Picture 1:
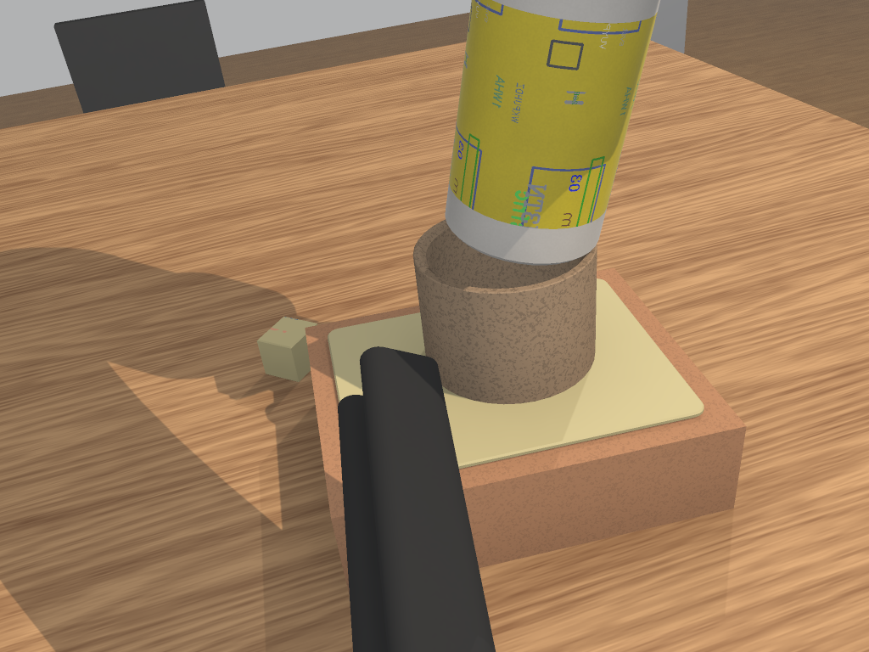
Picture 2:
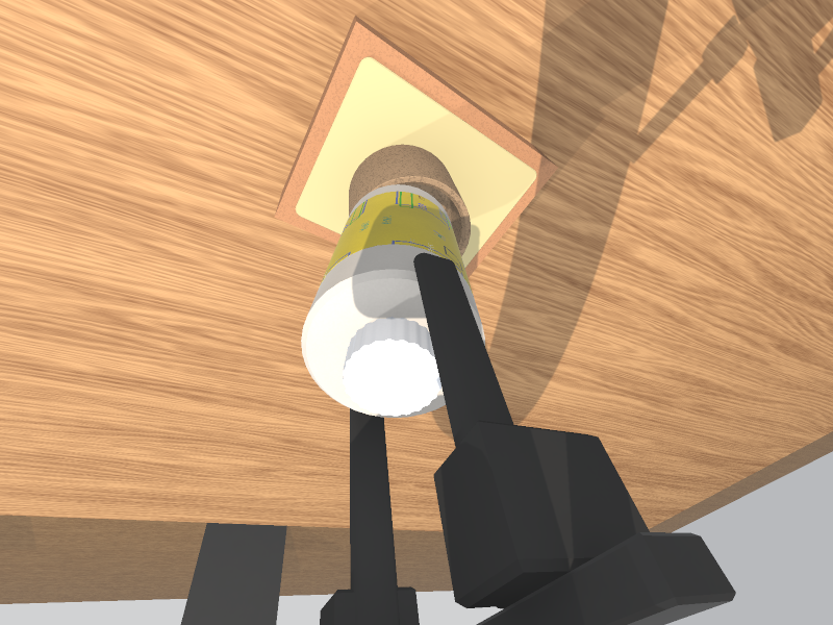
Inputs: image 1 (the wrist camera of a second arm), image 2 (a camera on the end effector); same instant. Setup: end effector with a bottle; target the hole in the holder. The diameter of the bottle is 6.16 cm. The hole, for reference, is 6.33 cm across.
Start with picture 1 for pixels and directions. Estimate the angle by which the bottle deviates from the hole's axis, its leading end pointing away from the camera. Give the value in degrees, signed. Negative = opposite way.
+2
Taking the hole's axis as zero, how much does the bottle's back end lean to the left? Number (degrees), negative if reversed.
-12
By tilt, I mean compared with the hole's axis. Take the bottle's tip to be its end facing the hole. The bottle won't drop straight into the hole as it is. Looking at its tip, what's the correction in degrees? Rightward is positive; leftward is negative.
+12°
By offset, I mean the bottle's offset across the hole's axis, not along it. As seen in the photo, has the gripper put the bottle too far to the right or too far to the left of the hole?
It has put it too far to the right.
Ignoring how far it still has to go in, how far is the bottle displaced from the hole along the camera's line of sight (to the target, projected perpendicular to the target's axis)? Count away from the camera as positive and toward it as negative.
+3.4 mm
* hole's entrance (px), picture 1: [503, 244]
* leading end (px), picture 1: [521, 226]
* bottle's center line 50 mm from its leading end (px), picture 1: [544, 105]
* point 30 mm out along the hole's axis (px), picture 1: [499, 174]
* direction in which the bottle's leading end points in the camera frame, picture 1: [-0.10, 0.80, 0.59]
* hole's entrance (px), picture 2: [410, 236]
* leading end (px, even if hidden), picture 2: [399, 238]
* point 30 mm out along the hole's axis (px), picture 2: [417, 265]
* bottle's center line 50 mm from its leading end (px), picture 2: [397, 276]
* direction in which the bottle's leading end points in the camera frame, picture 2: [-0.02, -0.52, 0.85]
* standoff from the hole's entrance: 6.0 mm
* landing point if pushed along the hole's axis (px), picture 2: [398, 233]
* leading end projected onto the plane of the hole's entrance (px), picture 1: [521, 239]
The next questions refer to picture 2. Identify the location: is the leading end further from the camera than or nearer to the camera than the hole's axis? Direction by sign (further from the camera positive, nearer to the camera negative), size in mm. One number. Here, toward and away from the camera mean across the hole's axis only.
-4.2
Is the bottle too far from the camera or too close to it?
Too close to the camera, by 4.2 mm.
